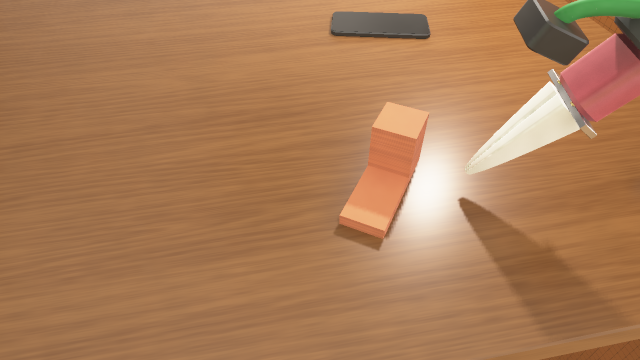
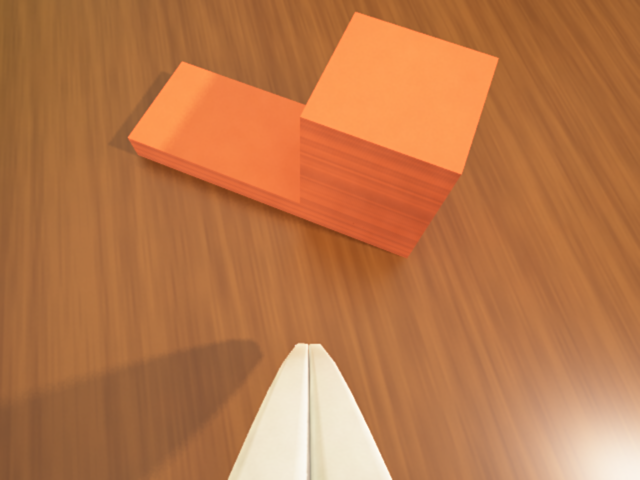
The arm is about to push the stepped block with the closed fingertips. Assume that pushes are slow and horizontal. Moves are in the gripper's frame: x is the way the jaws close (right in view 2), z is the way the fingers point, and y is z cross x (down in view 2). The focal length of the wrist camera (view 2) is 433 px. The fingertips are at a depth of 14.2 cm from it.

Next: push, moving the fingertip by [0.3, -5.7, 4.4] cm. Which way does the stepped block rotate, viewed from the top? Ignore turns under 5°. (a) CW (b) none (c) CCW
a

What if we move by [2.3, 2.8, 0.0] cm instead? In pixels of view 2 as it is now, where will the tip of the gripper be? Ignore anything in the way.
[372, 424]
